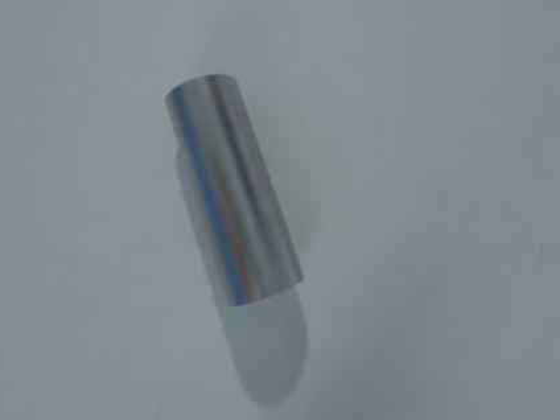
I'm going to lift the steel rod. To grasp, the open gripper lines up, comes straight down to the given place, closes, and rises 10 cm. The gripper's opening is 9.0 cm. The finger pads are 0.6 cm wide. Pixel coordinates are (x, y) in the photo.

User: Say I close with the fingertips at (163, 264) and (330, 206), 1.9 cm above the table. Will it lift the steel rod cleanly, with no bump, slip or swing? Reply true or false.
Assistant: false
